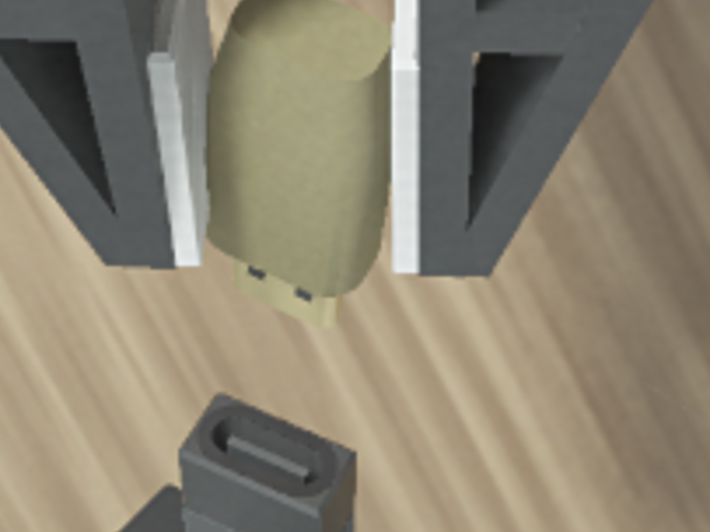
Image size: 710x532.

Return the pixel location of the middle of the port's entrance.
(267, 450)
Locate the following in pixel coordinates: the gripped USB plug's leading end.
(285, 298)
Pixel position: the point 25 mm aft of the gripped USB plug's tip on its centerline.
(308, 62)
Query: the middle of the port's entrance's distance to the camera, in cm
14.2 cm
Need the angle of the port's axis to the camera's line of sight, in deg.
32 degrees
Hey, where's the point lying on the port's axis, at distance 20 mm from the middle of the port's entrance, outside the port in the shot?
(262, 290)
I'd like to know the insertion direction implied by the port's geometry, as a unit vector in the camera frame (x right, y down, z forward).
[-0.06, 0.65, 0.76]
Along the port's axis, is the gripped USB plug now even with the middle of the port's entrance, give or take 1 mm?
No
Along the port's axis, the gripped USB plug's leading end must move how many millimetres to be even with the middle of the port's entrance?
14.5 mm
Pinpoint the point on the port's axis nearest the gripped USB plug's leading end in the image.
(263, 338)
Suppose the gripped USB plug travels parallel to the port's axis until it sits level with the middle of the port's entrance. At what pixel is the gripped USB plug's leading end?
(287, 412)
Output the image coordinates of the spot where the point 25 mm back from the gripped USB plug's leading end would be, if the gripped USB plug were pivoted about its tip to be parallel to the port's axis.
(281, 49)
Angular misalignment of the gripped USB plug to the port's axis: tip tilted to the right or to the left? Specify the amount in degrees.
Left, 4 degrees
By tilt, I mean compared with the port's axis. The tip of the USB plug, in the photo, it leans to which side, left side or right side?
left
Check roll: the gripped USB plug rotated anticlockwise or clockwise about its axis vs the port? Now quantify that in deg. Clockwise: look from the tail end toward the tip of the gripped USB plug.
Anticlockwise, 1 degree
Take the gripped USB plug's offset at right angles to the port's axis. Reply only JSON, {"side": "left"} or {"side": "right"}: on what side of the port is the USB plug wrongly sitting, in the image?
{"side": "right"}
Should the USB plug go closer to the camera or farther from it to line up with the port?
Closer
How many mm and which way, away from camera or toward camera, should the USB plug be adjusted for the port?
3.4 mm toward the camera.
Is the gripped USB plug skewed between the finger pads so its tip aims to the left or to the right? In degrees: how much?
Left, 6 degrees
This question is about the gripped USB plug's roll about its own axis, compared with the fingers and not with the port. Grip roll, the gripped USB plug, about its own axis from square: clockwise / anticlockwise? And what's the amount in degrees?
Clockwise, 23 degrees
